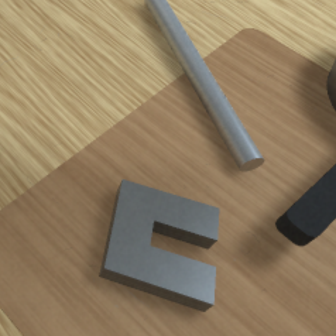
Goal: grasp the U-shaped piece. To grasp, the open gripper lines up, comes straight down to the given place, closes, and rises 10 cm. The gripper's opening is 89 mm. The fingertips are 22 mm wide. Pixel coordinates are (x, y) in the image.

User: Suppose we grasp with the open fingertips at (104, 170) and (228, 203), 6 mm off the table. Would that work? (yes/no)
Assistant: no
